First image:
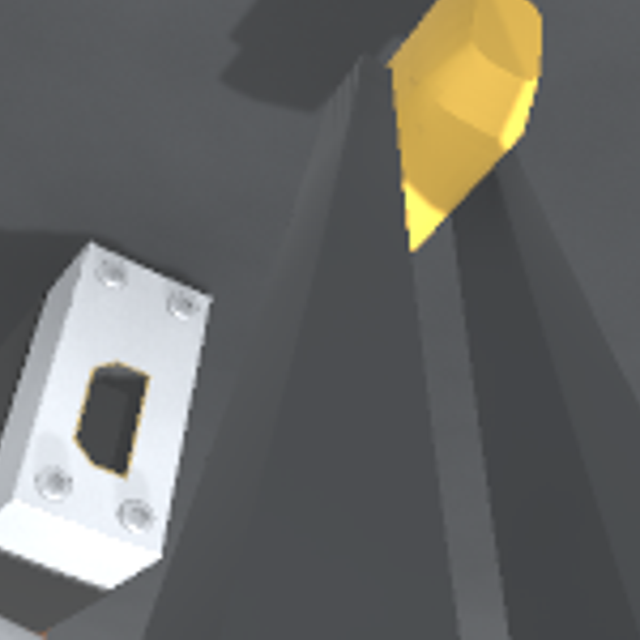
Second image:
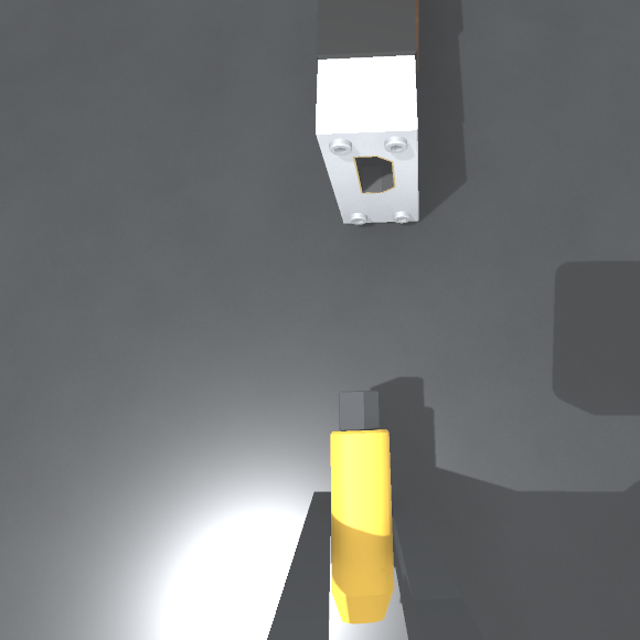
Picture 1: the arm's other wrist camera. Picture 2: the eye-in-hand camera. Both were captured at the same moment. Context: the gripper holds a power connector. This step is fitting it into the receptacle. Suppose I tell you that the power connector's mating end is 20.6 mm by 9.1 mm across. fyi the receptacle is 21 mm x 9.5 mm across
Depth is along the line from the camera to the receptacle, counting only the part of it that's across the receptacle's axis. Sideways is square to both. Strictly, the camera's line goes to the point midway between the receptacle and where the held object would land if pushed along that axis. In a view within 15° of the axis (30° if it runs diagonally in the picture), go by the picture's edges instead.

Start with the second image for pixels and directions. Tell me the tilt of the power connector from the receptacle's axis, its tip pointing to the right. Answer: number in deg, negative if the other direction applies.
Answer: -1.4
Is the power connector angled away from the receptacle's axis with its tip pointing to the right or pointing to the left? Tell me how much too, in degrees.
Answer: left, 1.4°
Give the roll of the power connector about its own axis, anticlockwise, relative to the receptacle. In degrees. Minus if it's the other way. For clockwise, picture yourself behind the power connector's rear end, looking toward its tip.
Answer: -8.0
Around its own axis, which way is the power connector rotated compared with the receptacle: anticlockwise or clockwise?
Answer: clockwise
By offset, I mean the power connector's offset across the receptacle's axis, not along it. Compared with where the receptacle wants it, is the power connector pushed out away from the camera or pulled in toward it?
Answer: Pushed out
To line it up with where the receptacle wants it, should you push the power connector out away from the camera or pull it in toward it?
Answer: Pull in
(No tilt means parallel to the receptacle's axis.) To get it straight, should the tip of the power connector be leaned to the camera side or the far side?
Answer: Lean it 4.1° to the far side.
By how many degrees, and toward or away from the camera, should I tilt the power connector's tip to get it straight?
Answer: 4.1 degrees, away from the camera.
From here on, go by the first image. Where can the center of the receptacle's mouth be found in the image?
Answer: (111,414)
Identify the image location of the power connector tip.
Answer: (312,255)
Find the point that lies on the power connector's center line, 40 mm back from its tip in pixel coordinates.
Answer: (475,67)
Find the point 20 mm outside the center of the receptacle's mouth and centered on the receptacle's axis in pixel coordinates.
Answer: (159,369)
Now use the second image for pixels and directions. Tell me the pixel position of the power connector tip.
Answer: (357,393)
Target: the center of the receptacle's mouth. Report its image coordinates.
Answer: (375,175)
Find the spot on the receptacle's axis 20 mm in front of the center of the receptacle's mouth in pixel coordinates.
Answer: (376,242)
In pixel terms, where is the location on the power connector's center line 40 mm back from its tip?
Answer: (361,575)
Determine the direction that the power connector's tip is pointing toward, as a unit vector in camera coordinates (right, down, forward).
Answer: [-0.03, -0.95, 0.30]
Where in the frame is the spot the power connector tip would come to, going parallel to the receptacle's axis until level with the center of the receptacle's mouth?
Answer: (358,180)
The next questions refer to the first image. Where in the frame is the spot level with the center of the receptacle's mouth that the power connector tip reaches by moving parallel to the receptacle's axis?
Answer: (141,413)
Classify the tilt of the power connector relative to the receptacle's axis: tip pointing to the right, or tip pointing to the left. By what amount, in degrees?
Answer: right, 2.8°
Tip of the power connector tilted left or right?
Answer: Right
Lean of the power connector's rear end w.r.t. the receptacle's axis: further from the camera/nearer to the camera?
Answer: further
